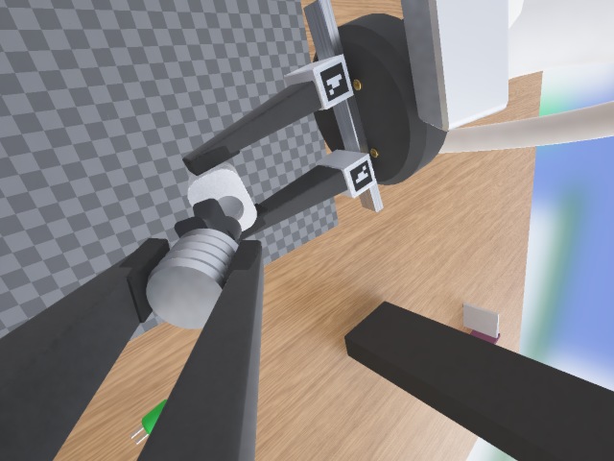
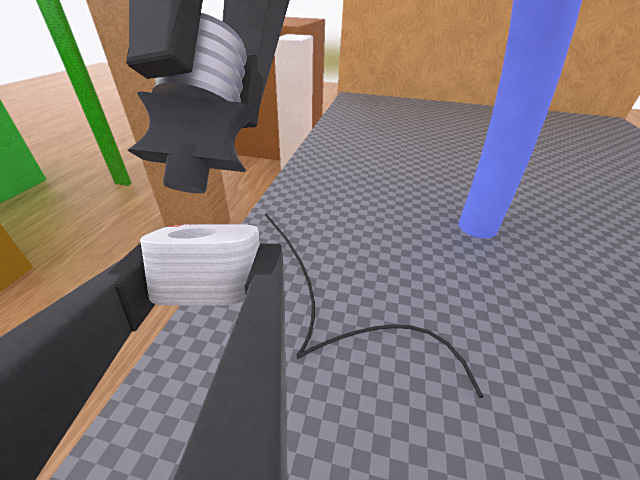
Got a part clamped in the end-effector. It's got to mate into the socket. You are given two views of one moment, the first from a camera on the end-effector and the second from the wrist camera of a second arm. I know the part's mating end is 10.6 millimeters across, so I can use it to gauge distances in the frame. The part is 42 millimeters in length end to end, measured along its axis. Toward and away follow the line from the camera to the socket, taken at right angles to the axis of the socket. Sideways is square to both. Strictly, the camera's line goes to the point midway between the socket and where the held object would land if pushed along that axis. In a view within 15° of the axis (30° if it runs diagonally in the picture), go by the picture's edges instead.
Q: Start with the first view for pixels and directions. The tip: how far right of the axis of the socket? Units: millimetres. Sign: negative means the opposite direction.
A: -2.2
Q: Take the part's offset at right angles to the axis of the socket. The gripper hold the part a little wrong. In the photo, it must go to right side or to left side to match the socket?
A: Right side
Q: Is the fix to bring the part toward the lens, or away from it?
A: Toward the lens, 2.6 mm.
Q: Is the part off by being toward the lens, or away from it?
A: Away from the lens, 2.6 mm.
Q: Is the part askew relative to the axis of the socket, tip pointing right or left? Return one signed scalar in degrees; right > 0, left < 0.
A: 19.8
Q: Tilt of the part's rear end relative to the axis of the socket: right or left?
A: left
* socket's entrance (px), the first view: [229, 209]
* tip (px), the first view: [227, 228]
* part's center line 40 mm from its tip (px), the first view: [188, 295]
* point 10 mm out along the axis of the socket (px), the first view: [231, 219]
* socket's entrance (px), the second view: [192, 232]
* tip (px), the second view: [184, 188]
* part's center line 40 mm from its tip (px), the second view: [206, 46]
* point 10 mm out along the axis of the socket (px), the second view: [188, 194]
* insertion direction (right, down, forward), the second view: [0.00, 0.97, 0.25]
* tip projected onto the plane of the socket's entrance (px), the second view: [189, 230]
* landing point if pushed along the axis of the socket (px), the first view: [225, 217]
